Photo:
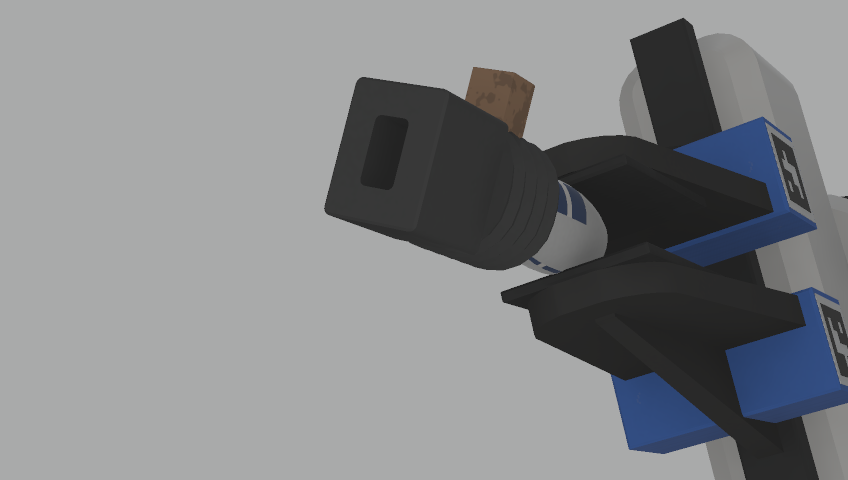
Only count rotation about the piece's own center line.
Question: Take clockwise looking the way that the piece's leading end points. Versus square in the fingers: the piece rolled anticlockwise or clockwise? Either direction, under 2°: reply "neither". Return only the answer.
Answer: Anticlockwise

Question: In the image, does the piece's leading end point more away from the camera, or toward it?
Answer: Toward

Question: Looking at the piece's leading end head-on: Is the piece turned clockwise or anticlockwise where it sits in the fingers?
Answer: Clockwise

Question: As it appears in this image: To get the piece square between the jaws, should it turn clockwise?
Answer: No
